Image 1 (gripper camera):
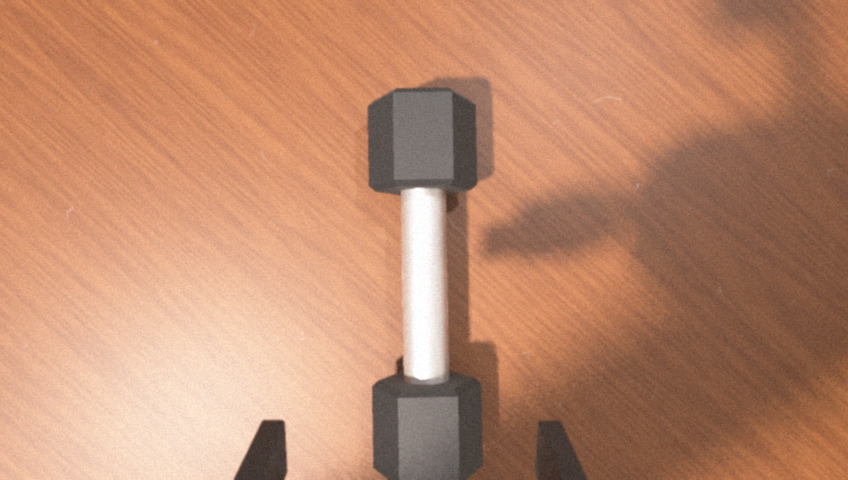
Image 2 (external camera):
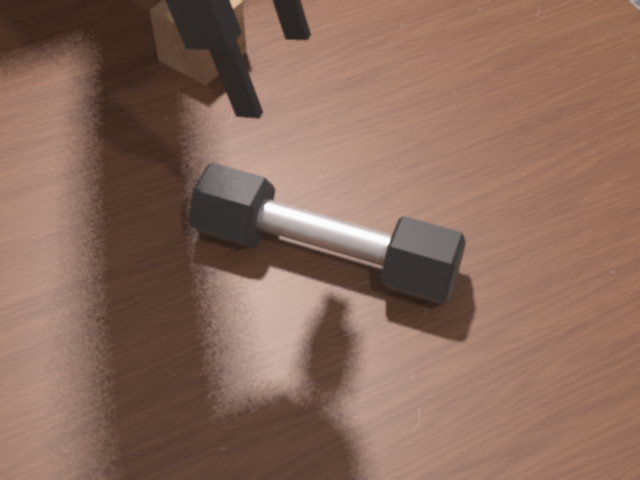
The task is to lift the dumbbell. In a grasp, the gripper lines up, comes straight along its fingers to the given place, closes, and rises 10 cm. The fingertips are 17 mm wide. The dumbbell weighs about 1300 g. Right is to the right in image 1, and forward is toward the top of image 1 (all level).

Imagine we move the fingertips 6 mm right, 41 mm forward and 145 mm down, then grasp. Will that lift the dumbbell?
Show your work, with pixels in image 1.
Open fingertips: (359, 276) and (487, 277)
Their height above the table: 17 mm
Way in: clear.
The fingers overlap it by 23 mm from their tips.
Width at the pads: 24 mm
Once gripped, the pads press on it head-on.
Weight: about 1300 g
Center of mass: (424, 284)
The pads can hold that.
Answer: Yes.

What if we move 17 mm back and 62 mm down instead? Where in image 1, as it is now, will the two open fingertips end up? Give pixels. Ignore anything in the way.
(323, 433) and (501, 433)

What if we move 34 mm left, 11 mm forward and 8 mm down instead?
(176, 397) and (414, 398)

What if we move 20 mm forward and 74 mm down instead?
(328, 334) and (496, 335)

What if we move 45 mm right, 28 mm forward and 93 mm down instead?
(435, 310) and (589, 311)

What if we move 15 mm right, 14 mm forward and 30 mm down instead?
(354, 372) and (561, 373)

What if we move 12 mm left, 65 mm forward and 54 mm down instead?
(290, 223) and (473, 225)
